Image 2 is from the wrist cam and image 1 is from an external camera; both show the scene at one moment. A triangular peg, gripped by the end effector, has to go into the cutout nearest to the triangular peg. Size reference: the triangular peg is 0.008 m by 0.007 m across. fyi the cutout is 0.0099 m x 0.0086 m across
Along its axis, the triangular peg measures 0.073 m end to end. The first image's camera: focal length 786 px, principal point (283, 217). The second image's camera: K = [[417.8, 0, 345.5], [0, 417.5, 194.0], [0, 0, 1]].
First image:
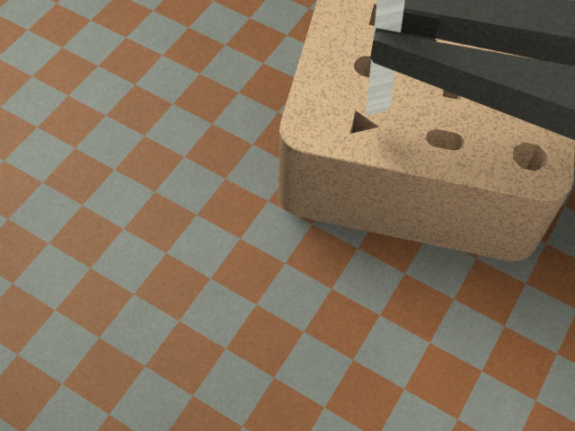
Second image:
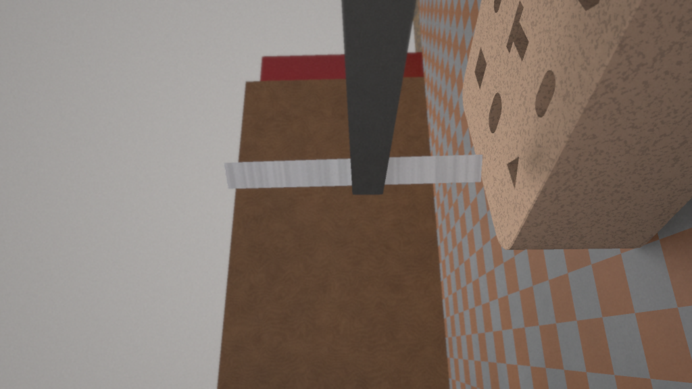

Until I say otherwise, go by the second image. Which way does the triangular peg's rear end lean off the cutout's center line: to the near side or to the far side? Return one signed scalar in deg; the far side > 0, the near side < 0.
3

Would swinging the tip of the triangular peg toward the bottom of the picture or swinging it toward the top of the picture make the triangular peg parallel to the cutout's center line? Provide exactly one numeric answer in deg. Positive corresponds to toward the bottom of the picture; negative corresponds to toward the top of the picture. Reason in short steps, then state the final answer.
Tip at (480, 165)
50 mm back along its center line: (306, 171)
If it were straight, that would be at (304, 169)
The difference has a component of 2.0 px toward the bottom of the picture
At about 3.44 px/mm, that's 2.0 / 3.44 = 0.6 mm
Its rear end leans asin(0.6 / 50) = 1° that way, so its tip points toward the top of the picture
Final answer: 1

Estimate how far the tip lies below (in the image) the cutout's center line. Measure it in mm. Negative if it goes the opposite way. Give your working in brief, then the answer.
Tip at (480, 165), cutout at (513, 169)
Gap along the axis ≈ 10.6 mm
Pushed straight in, it lands at (517, 165)
Its miss has a component of 4.6 px toward the top of the picture
Scale that way ≈ 3.49 px/mm
Offset = 4.6 / 3.49 = 1.3 mm
Final answer: -1.3

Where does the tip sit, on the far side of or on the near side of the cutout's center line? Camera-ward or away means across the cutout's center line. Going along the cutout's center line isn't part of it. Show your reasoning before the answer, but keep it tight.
The second image: tip at (480, 165), cutout at (513, 169)
The first image: tip at (375, 107), cutout at (361, 123)
Let g be the gap along the axis, d the offset away from the second image's camera, and s the offset downward in the second image
s ≈ -1.3 mm
In the second image it looks 8.8 mm out along the axis: 0.94 g + 0.34 d = 8.8
In the first image it looks 3.3 mm across the axis (right is positive): -0.71 d - 0.7 s = 3.3
Solving: g = 10.6 mm, d = -3.4 mm
Final answer: Near side

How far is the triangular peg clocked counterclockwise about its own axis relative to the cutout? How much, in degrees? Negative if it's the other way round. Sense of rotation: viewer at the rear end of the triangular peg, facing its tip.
0

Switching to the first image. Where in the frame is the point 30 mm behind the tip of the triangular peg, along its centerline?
(383, 35)

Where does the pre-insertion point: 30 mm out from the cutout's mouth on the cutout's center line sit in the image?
(372, 59)

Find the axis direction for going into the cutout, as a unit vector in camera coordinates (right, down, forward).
[-0.02, 0.52, 0.85]

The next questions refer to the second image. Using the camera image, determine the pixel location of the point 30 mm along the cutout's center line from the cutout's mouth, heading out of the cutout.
(409, 171)

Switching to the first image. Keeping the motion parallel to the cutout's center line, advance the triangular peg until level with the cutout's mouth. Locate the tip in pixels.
(371, 128)

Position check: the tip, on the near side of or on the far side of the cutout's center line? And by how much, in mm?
Near side, 1.4 mm

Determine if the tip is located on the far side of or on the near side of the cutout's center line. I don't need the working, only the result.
Near side
